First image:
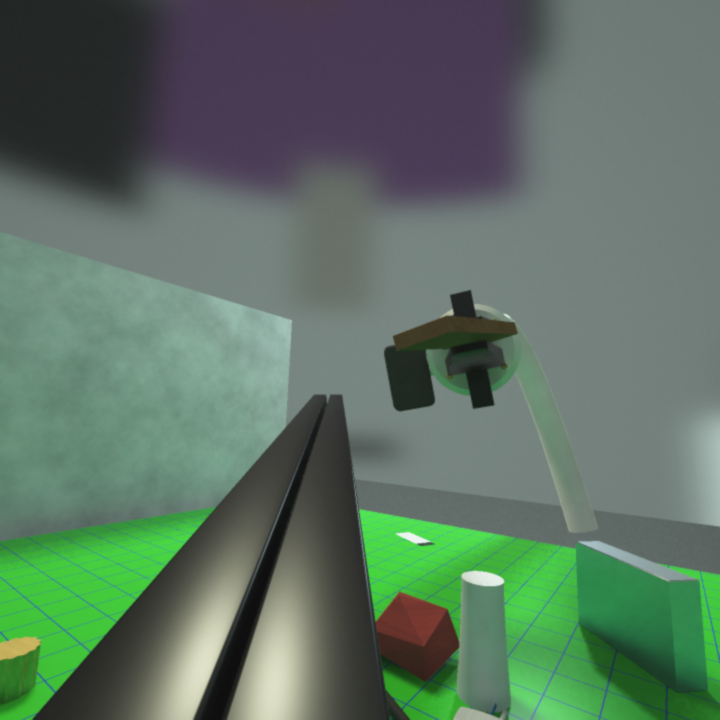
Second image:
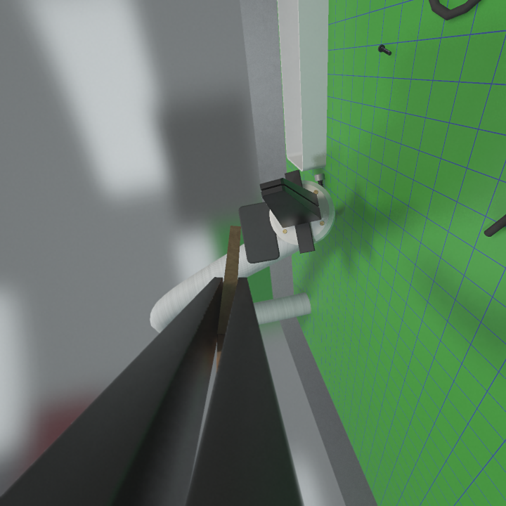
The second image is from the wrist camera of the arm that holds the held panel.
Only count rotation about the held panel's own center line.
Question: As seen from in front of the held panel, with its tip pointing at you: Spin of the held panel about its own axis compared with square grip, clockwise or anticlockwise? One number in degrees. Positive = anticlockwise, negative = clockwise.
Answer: 5

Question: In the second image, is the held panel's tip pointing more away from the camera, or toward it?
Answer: away

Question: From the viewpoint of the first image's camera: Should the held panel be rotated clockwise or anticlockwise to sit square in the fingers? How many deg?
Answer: clockwise, 5°

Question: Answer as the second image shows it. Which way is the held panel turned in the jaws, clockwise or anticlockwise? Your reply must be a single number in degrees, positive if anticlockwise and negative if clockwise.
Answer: -5

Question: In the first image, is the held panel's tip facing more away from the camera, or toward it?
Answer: toward

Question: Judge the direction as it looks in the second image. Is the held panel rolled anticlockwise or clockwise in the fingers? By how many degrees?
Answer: clockwise, 5°
